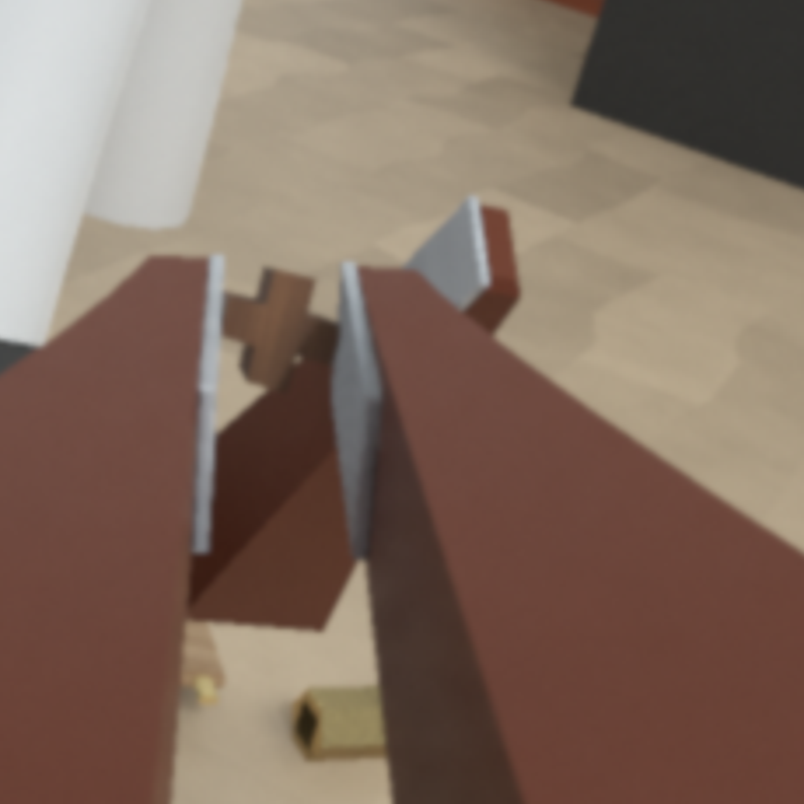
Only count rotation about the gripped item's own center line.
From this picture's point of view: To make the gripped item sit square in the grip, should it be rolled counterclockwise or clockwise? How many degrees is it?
Counterclockwise, 11.3 degrees
